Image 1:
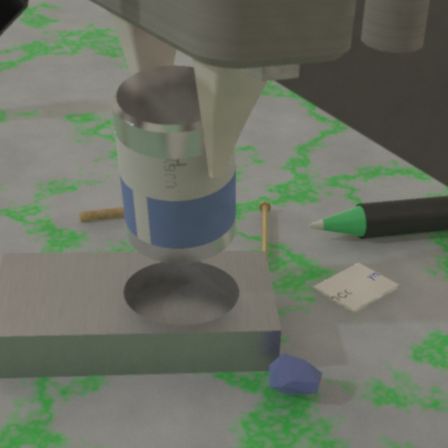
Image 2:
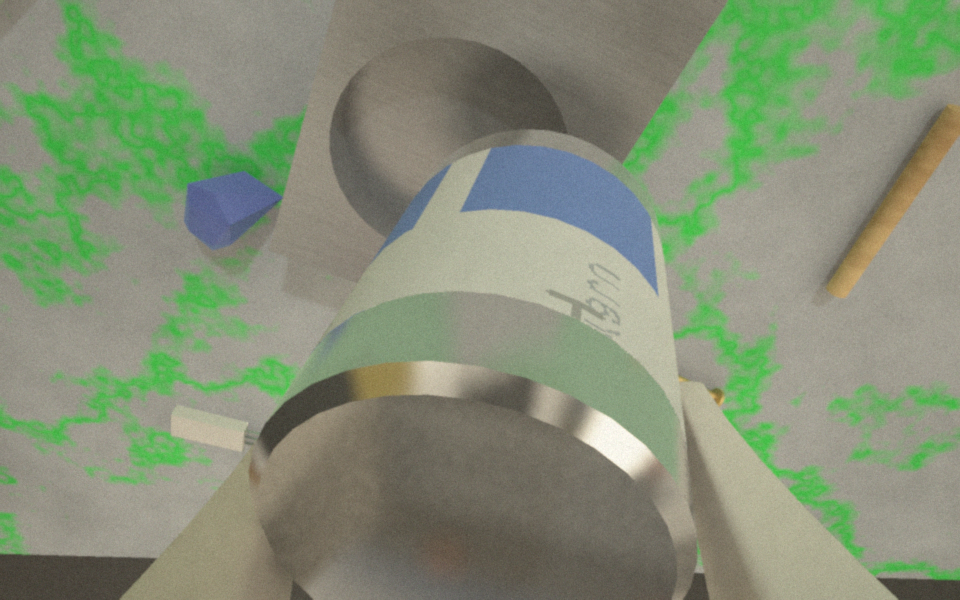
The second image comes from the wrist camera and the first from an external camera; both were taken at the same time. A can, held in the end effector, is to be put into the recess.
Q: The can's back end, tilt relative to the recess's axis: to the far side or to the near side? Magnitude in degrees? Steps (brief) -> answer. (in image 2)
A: If it were straight, the can would be seen about 35° from end-on
It's seen about 29° from end-on
Its back end leans 35 - 29 = 6° to the near side, so its leading end points to the far side
=> near side, 6 degrees
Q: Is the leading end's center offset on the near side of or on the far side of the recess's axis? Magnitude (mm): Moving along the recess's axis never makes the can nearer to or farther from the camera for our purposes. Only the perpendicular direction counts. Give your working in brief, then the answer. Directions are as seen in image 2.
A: Image 2: leading end at (531, 248), recess at (448, 161)
Image 1: leading end at (181, 231), recess at (181, 291)
Let g be the gap along the axis, d the offset away from image 2's camera, and s the offset to the right in image 2
s ≈ 18.1 mm
In image 2 it looks 11.9 mm out along the axis: 0.47 g + 0.87 d - 0.13 s = 11.9
In image 1 it looks 25.6 mm out along the axis: 0.83 g + 0.2 d + 0.53 s = 25.6
Solving: g = 17.6 mm, d = 6.9 mm
=> far side, 6.9 mm
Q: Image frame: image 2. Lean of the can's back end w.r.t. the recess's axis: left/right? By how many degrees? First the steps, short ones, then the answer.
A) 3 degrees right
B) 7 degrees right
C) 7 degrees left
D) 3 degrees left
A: Leading end at (531, 248)
50 mm back along its center line: (486, 437)
If it were straight, that would be at (529, 471)
The difference has a component of 48.4 px left
At about 7.95 px/mm, that's 48.4 / 7.95 = 6.1 mm
Its back end leans asin(6.1 / 50) = 7° that way, so its leading end points right
=> C
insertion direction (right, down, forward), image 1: [-0.07, 0.81, 0.58]
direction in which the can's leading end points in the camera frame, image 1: [-0.03, 0.71, 0.70]
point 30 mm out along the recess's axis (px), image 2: (429, 244)
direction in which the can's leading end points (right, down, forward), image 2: [0.18, -0.53, 0.83]
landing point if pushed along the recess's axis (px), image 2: (532, 199)
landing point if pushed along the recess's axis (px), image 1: (181, 266)
